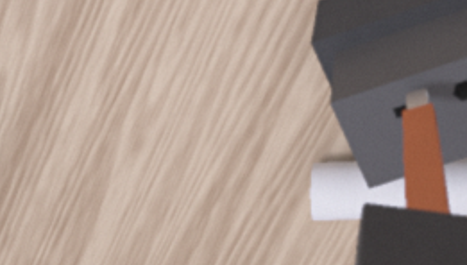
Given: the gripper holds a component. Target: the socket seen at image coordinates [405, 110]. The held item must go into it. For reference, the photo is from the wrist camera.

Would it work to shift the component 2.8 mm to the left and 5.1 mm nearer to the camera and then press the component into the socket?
Not yet. That move goes the wrong way. Twist the component 3.0° anticlockwise, as seen from its tail end. Move the component 2.8 mm to the left and 5.1 mm further from the camera. Then push it straight in.
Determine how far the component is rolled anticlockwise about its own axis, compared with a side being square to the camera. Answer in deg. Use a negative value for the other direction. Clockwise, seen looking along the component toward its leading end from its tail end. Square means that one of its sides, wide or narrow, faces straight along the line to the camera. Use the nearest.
12.1
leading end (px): (417, 91)
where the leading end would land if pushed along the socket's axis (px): (417, 88)
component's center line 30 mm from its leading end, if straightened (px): (424, 183)
